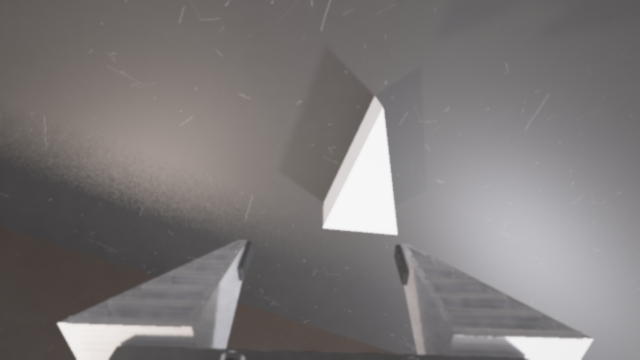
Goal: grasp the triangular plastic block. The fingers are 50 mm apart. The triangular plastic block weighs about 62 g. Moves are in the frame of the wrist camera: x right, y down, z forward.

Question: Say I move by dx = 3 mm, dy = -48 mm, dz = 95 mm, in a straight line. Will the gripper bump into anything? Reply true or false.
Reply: true
